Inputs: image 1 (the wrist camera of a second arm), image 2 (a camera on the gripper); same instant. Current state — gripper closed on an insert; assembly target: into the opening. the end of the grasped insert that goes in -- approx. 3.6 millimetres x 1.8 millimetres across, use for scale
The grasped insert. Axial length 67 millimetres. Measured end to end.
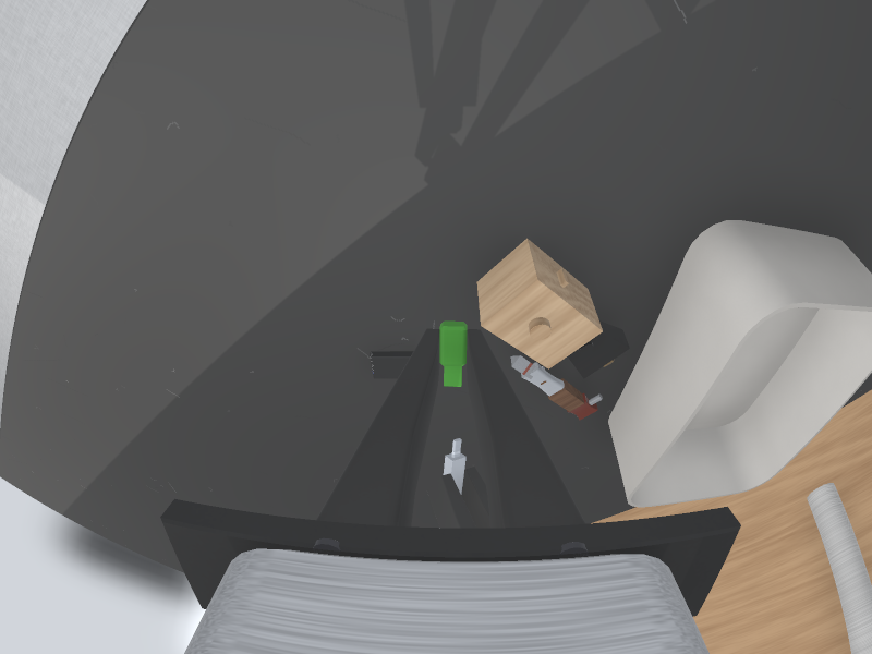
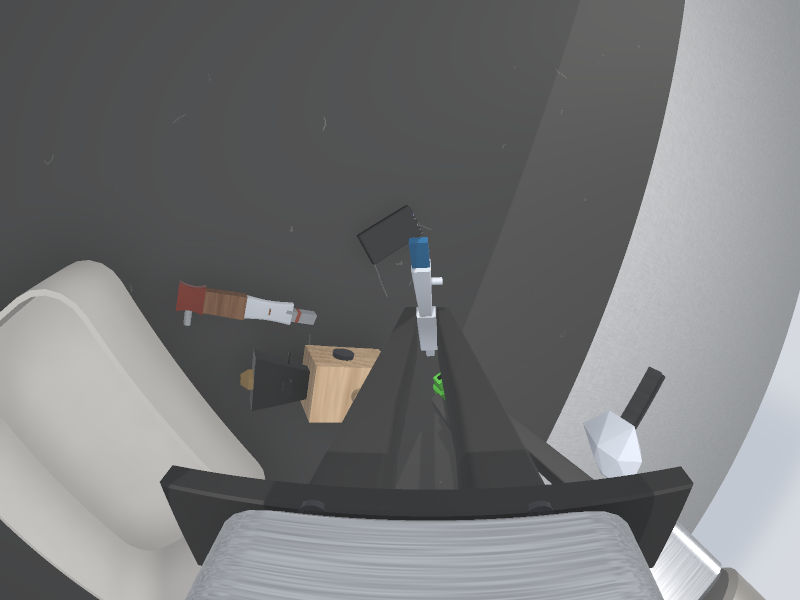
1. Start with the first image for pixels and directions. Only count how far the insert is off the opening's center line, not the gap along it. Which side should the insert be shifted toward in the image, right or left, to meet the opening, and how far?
Left, 2.2 mm
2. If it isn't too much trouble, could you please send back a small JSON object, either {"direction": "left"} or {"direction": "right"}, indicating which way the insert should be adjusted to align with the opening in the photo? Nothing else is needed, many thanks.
{"direction": "left"}
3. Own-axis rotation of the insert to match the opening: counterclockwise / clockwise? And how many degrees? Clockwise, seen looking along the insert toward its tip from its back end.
Unclear from this view: somewhere between 25 deg counterclockwise and 60 deg counterclockwise. A closer look or another angle would help.
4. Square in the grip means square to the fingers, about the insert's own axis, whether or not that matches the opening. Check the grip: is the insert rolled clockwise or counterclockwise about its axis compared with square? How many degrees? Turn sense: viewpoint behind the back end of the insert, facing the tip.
Unclear from this view: probably between 26 deg clockwise and 9 deg counterclockwise. I'd look again from closer, or from another side.
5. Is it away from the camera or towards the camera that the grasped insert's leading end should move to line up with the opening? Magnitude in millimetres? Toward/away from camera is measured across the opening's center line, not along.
0.7 mm away
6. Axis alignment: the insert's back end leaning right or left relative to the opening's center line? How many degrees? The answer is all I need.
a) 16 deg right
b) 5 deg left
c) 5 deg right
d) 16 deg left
b
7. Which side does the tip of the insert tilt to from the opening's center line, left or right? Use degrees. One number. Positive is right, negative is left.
5
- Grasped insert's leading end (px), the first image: [457, 439]
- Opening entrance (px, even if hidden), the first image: [452, 384]
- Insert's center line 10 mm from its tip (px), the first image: [455, 460]
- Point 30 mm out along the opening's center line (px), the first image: [451, 450]
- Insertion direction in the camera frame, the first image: [0.01, -0.95, -0.30]
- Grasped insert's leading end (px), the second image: [430, 354]
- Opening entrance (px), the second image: [441, 376]
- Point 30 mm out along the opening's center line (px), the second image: [431, 343]
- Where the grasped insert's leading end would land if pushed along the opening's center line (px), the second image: [438, 380]
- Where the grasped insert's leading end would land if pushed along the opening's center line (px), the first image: [458, 385]
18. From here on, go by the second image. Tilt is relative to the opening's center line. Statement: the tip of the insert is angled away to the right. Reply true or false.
false
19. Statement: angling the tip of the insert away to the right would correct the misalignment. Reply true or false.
true
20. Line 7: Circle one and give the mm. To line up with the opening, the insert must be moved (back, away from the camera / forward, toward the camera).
Back, away from the camera, 1.5 mm
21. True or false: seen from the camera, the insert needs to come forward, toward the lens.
False
